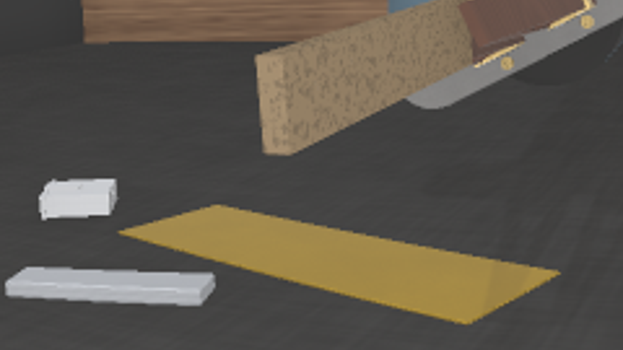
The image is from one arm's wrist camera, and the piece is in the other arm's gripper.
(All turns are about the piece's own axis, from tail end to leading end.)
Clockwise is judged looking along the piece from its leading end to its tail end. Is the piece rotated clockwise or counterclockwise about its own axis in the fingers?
Clockwise
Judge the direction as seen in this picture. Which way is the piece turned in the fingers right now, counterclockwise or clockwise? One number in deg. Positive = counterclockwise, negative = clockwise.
-25.9
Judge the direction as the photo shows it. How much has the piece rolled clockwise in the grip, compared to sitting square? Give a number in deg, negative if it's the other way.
25.9
